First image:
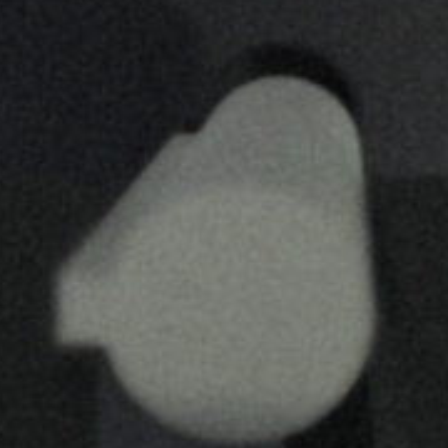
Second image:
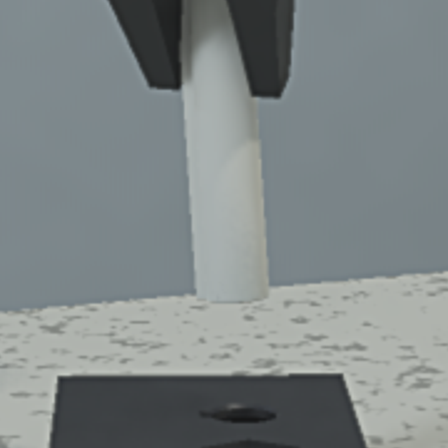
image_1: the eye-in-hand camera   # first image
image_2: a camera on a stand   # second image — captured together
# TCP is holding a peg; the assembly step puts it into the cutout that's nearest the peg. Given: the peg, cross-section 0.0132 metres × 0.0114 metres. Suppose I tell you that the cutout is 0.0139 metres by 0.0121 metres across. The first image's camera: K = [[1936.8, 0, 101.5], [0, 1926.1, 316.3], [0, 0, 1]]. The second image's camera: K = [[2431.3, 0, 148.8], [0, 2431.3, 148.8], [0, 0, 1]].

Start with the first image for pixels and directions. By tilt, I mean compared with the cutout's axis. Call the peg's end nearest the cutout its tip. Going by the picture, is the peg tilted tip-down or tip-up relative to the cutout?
tip-down
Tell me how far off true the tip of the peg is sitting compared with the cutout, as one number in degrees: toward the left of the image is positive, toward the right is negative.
-5°
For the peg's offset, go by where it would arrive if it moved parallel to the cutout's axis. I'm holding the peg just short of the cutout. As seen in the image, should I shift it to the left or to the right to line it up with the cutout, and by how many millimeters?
To the right, 1.3 mm
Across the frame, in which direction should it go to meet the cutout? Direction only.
right
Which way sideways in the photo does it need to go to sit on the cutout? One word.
right
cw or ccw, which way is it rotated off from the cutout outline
cw
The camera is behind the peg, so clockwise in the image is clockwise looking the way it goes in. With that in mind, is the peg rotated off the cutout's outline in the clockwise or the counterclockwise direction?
It's rotated off in the clockwise direction.
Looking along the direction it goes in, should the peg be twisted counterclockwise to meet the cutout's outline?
Yes.
